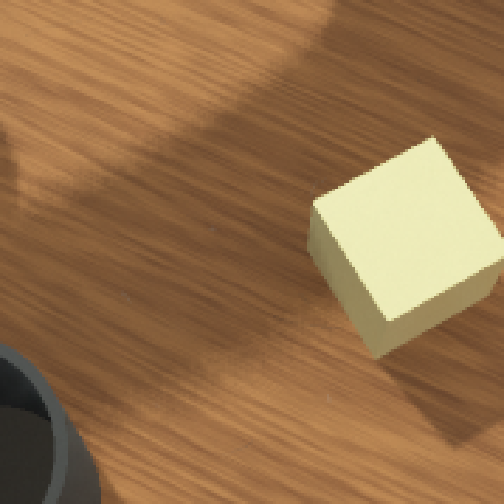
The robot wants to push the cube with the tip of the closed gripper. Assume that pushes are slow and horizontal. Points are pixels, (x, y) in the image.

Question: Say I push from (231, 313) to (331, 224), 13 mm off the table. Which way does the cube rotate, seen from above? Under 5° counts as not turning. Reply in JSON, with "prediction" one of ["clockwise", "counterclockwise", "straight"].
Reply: {"prediction": "clockwise"}
